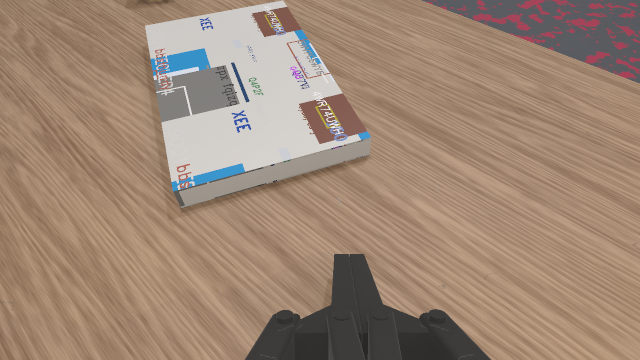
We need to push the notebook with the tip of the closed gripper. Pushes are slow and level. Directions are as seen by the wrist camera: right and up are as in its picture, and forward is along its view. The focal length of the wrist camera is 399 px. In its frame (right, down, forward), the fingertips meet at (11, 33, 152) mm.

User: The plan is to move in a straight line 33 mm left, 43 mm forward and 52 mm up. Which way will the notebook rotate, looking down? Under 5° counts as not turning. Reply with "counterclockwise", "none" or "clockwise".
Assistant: none

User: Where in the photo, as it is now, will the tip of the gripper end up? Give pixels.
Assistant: (274, 141)

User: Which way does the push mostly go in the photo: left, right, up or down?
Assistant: up

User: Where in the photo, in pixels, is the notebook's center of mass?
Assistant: (242, 82)

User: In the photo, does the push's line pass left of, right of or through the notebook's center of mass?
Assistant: Through it

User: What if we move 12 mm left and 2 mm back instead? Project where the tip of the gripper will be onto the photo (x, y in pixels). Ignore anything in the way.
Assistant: (317, 268)

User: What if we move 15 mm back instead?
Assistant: (352, 275)

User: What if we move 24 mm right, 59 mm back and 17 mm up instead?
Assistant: (472, 247)

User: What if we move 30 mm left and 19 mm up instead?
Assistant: (269, 216)
